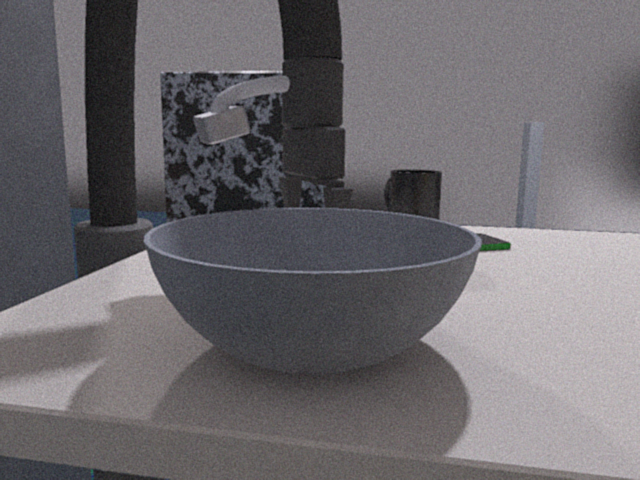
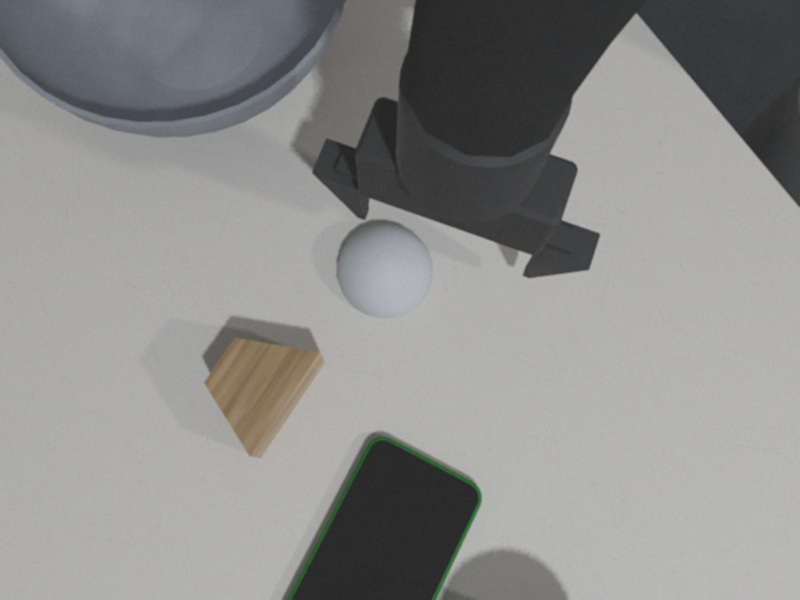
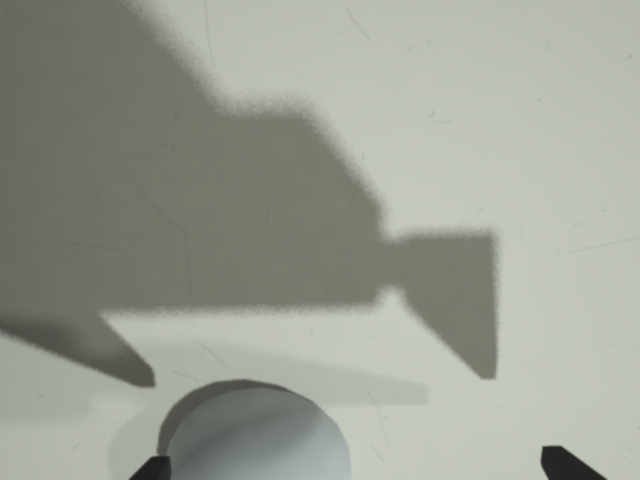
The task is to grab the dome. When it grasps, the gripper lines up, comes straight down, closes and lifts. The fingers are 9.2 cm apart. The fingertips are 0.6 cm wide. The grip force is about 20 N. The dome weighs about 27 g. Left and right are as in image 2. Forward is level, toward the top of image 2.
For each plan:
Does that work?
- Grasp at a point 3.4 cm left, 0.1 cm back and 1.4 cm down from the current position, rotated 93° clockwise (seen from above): Yes
